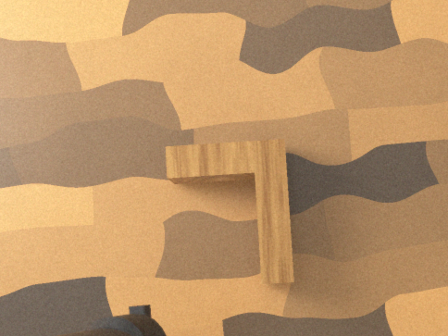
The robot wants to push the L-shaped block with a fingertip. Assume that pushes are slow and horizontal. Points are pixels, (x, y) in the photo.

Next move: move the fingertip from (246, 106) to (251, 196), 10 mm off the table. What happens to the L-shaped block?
It slides along with almost no turn.
